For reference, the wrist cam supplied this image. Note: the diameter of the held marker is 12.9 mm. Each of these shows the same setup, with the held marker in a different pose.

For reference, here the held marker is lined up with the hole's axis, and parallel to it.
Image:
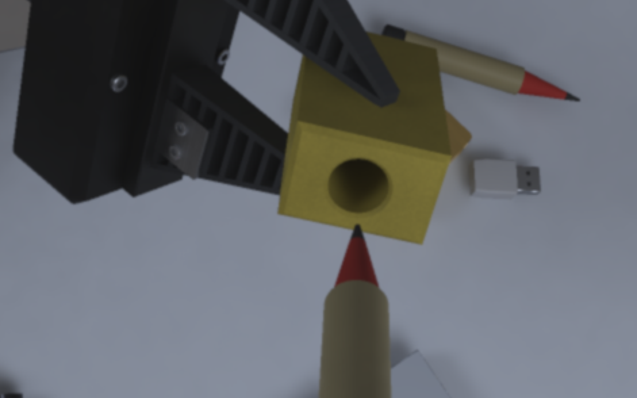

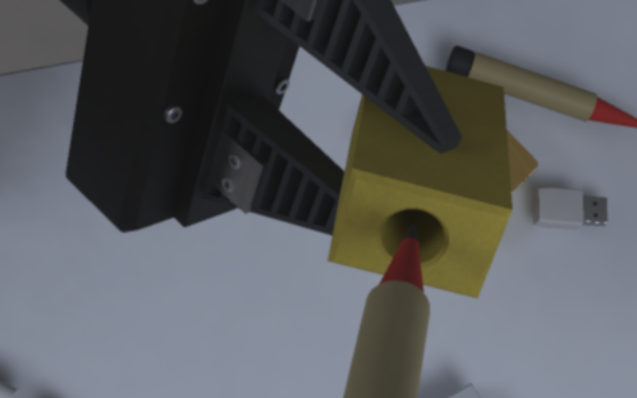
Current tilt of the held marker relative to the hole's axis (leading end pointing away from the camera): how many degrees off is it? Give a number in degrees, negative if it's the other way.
-0.2
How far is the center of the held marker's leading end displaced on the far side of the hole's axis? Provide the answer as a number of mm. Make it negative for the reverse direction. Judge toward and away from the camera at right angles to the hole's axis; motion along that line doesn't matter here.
-3.7
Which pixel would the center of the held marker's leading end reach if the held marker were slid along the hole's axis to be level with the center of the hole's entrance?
[413, 224]

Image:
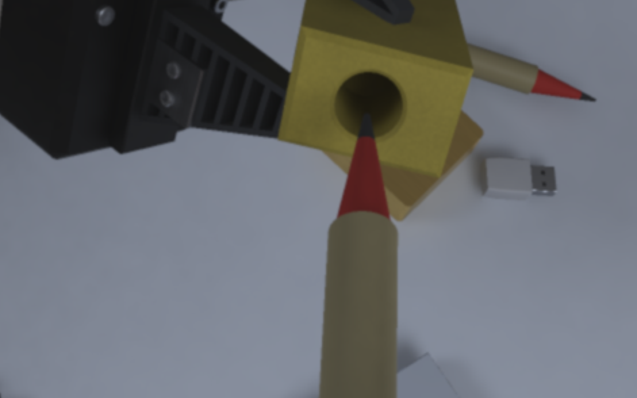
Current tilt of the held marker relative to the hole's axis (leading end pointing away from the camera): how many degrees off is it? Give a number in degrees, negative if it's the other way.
-23.3
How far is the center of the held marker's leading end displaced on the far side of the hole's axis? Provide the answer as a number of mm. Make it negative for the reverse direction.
-1.8
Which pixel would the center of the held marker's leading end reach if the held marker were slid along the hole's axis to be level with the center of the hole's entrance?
[367, 98]

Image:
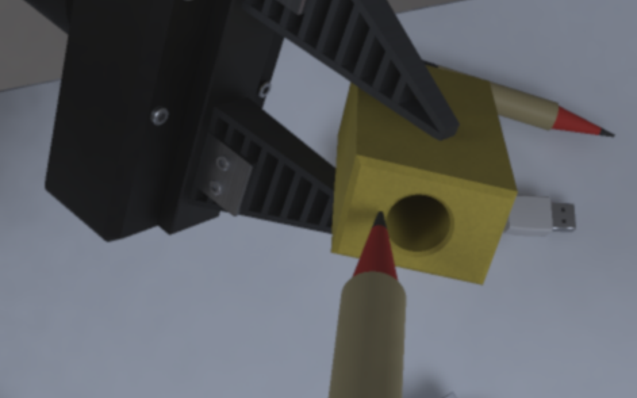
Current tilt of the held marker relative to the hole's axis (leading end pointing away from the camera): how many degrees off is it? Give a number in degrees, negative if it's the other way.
-4.1
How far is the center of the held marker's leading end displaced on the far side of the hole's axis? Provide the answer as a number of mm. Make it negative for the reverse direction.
-3.7
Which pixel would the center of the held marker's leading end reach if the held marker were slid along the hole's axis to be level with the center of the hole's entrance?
[380, 212]

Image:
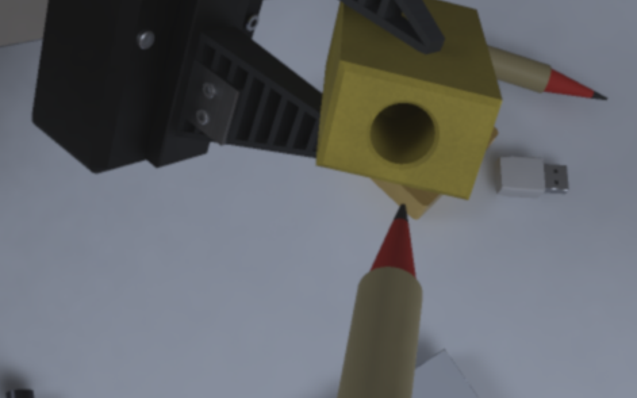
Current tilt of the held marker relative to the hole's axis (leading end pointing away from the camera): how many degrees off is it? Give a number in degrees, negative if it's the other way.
-5.9
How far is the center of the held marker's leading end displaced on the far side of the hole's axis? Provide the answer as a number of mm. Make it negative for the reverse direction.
11.1
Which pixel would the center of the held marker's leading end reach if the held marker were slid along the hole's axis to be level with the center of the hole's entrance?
[401, 181]
